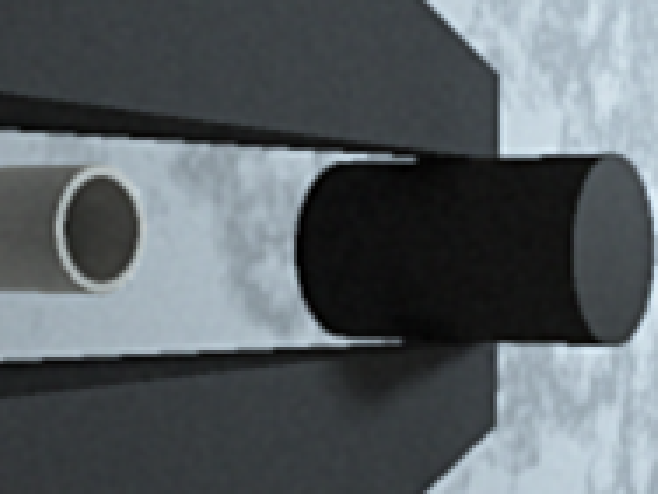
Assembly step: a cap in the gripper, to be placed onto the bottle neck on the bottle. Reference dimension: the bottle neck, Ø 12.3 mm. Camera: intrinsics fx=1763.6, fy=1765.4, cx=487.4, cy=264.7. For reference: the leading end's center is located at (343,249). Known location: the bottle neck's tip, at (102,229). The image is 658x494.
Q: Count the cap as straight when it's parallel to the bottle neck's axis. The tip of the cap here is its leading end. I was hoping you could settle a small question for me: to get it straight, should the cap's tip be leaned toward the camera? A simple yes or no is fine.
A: No
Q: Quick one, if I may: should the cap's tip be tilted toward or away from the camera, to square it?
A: Away
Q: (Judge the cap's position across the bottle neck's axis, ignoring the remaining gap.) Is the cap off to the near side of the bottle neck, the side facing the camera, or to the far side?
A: far
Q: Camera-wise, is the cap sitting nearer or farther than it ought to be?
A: farther
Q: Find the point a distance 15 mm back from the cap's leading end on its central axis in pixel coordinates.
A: (492,250)
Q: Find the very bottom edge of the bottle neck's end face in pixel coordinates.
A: (102,295)
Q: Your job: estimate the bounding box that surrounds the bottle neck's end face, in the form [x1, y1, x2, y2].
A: [54, 163, 147, 295]
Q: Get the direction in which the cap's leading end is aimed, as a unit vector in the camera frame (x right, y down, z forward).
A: [-0.87, -0.01, 0.49]
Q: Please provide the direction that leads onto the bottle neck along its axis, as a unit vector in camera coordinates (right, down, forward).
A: [-0.85, -0.01, 0.52]
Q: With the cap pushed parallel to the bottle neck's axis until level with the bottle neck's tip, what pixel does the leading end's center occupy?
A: (138,247)
